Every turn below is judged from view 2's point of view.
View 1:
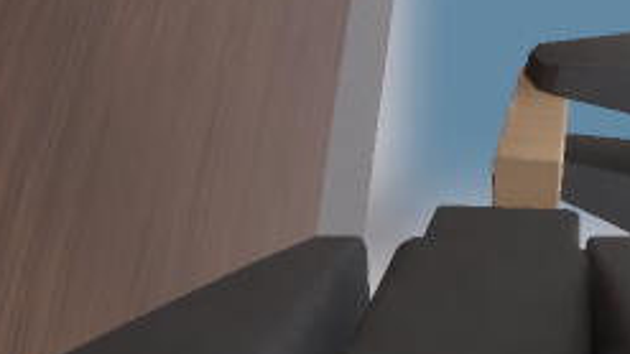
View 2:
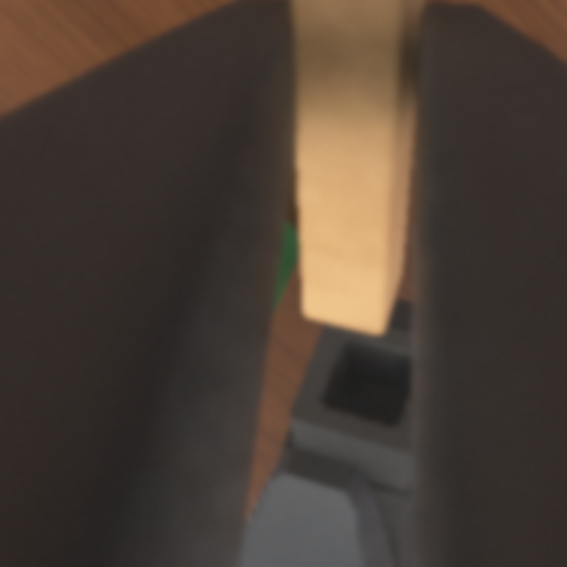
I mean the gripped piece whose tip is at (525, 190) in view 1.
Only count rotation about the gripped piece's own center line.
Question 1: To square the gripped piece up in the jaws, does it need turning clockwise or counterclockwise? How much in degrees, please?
13° counterclockwise
